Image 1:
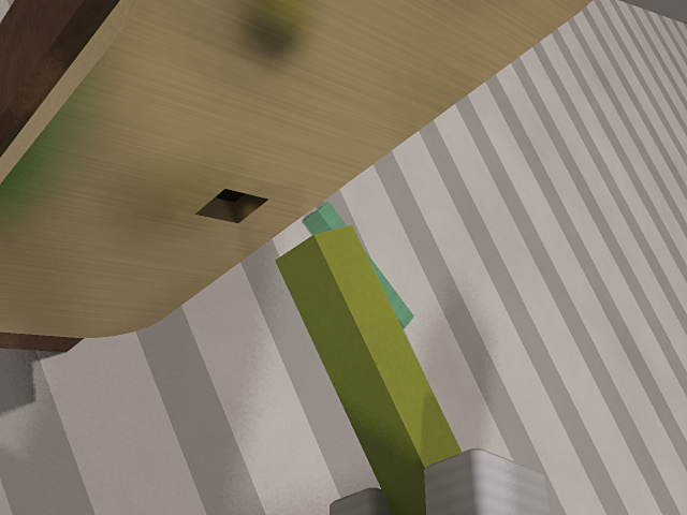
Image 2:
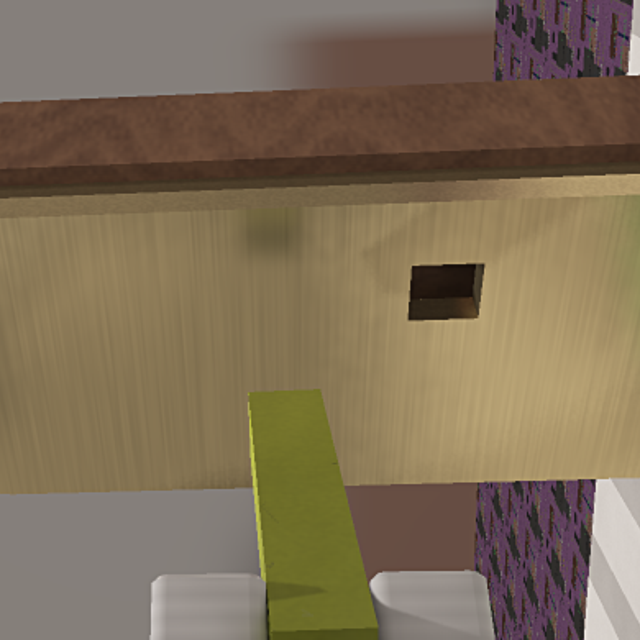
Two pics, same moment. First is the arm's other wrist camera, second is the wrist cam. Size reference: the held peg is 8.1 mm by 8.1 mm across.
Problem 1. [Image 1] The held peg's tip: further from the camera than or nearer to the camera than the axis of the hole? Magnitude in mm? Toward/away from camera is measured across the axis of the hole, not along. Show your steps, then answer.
Image 1: tip at (313, 242), hole at (232, 206)
Image 2: tip at (285, 423), hole at (445, 292)
Let g be the gap along the axis, d the offset away from image 1's camera, and s the offset to the right in image 1
s ≈ 10.8 mm
In image 1 it looks 6.4 mm out along the axis: 0.87 g + 0.49 d - 0.02 s = 6.4
In image 2 it looks -20.8 mm across the axis (right is positive): 0.89 d - 0.45 s = -20.8
Solving: g = 17.7 mm, d = -17.9 mm
Answer: Nearer, 17.9 mm

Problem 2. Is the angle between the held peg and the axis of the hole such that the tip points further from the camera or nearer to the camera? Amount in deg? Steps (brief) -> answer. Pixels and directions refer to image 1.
If it were straight, the held peg would be seen about 65° from end-on
It's seen about 81° from end-on
Its back end leans 81 - 65 = 16° further from the camera, so its tip points nearer to the camera
Answer: Nearer, 16°

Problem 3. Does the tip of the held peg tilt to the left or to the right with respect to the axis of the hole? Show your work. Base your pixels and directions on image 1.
Tip at (313, 242)
30 mm back along its center line: (411, 449)
If it were straight, that would be at (360, 465)
The difference has a component of 59.0 px to the right
At about 8.02 px/mm, that's 59.0 / 8.02 = 7.4 mm
Its back end leans asin(7.4 / 30) = 14° that way, so its tip points to the left
Answer: Left
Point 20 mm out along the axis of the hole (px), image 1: (250, 319)
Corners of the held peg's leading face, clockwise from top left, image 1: (274, 260), (313, 234), (352, 225), (313, 249)
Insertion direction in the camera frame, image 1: [-0.20, -0.89, 0.40]
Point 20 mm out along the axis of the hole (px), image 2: (475, 408)
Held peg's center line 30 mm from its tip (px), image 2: (308, 567)
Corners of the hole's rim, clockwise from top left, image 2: (411, 265), (485, 263), (478, 318), (407, 320)
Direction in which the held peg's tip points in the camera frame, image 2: [0.02, -0.28, 0.96]
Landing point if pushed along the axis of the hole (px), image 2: (277, 322)
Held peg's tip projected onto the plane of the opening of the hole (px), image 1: (291, 134)

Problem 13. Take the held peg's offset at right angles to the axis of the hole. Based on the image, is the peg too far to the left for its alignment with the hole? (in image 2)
Yes

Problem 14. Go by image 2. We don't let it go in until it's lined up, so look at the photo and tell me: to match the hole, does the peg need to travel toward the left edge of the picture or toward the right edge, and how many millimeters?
Toward the right edge, 20.9 mm

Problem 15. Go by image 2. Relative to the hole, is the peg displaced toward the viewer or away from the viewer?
Away from the viewer

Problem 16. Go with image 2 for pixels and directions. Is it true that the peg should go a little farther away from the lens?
No
